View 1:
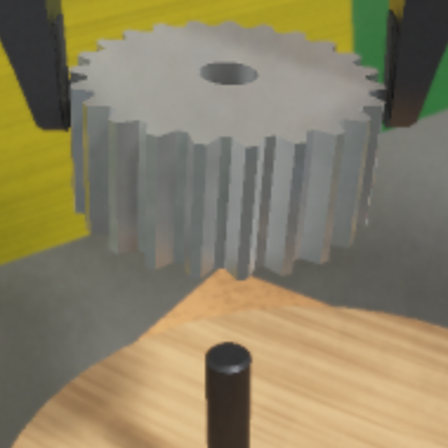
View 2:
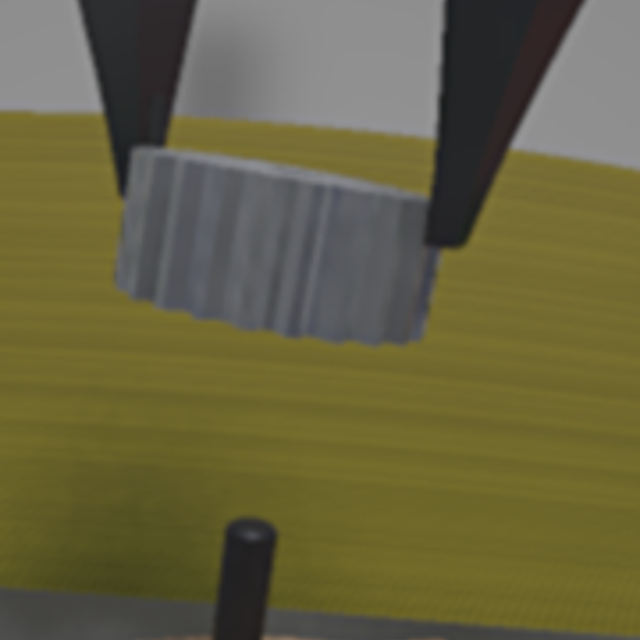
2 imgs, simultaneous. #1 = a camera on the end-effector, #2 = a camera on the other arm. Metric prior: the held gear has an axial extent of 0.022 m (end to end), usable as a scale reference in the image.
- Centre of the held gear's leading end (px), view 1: [221, 192]
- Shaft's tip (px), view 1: [228, 354]
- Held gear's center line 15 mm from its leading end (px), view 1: [226, 111]
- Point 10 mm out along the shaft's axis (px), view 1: [228, 314]
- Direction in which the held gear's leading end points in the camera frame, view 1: [-0.07, 0.89, 0.45]
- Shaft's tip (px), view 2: [252, 524]
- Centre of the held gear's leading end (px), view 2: [269, 304]
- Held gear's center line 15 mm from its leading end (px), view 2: [286, 213]
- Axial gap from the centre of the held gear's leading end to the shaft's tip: 37.9 mm
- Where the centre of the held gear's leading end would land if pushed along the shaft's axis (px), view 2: [240, 525]
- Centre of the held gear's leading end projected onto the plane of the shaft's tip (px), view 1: [222, 360]
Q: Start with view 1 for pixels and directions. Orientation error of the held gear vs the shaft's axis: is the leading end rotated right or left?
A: Left
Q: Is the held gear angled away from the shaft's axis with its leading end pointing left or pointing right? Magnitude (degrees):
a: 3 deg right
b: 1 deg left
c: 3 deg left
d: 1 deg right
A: c
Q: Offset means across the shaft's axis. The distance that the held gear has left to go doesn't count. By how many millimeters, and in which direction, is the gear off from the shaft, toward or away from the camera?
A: 2.0 mm toward the camera
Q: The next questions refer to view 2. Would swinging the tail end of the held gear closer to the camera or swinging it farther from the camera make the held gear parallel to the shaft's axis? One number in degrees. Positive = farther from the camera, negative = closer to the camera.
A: 1
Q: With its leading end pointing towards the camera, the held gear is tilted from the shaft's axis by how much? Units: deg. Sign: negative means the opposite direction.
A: -1
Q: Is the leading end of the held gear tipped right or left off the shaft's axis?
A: Left
